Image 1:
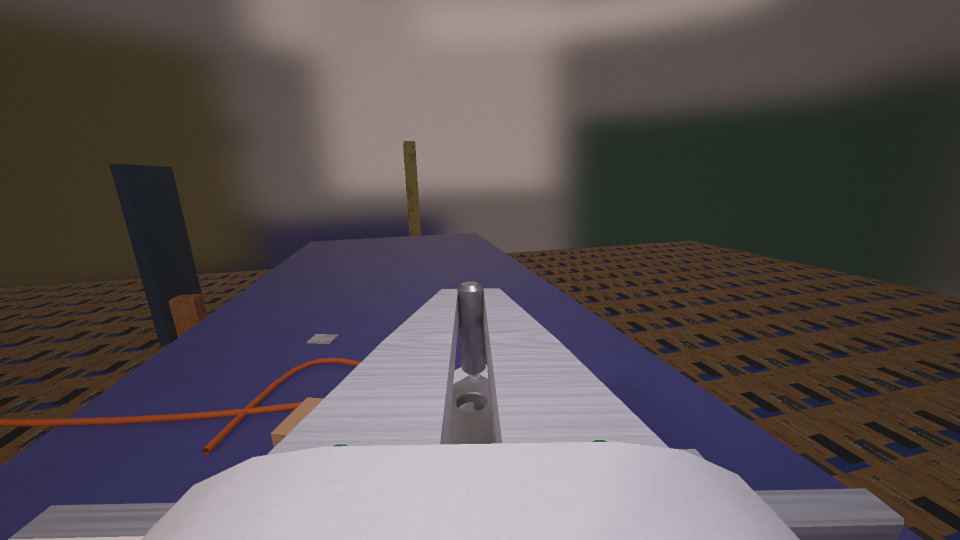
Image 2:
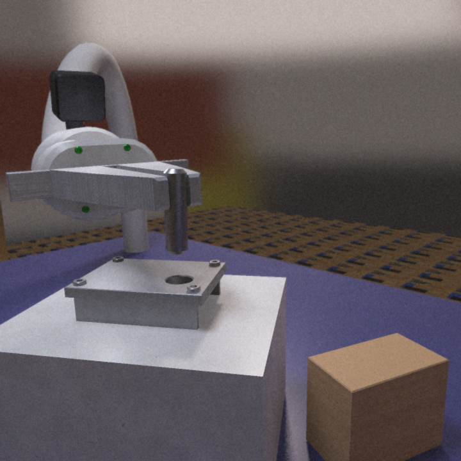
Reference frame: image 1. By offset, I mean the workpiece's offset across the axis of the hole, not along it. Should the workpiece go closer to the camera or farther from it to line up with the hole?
Closer
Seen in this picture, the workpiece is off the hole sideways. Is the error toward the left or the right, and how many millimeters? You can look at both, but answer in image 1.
Toward the right, 1.4 mm
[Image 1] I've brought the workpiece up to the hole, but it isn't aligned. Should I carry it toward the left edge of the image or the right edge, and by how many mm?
The left edge, 1.4 mm
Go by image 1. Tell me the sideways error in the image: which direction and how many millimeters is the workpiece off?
Right, 1.4 mm
